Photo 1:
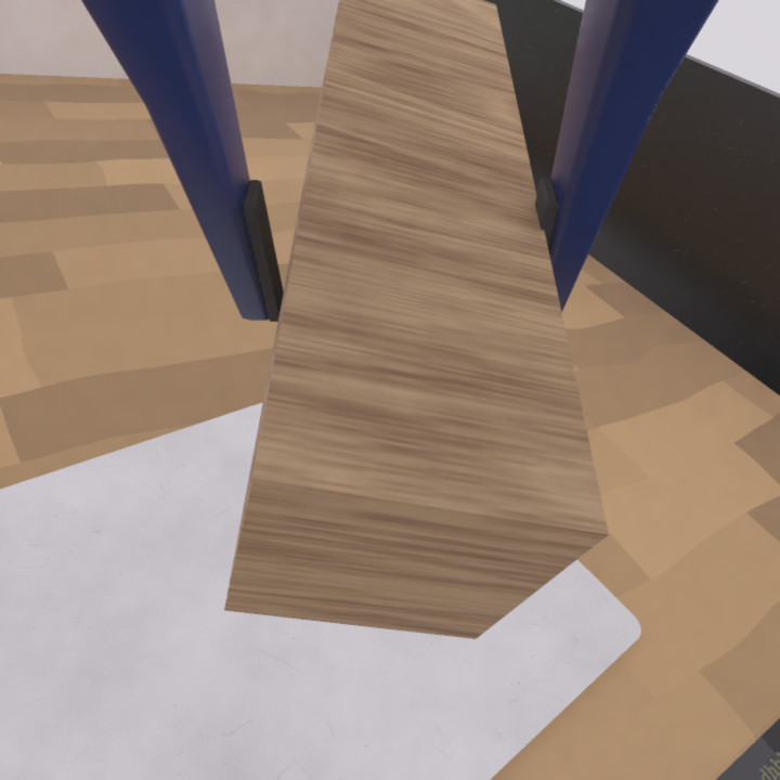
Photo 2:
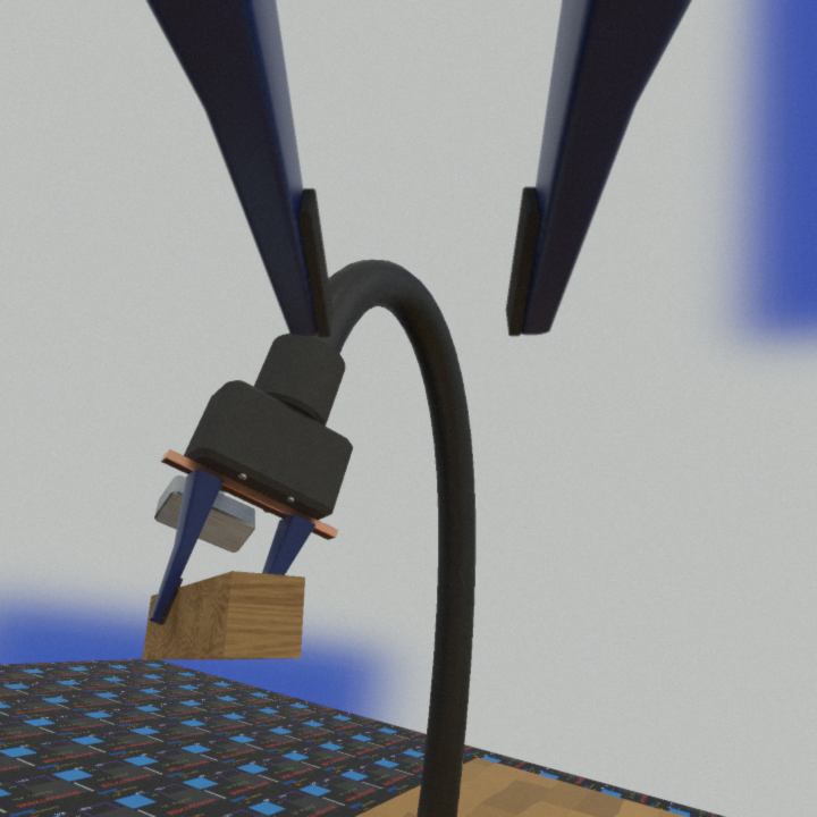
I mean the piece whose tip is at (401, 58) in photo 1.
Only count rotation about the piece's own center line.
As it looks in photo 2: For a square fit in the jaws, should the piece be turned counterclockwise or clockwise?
Clockwise

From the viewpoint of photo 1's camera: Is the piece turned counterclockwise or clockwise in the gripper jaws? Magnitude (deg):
Clockwise, 17 degrees

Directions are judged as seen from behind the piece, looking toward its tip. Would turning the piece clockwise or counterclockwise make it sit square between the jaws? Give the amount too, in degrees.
Counterclockwise, 17 degrees
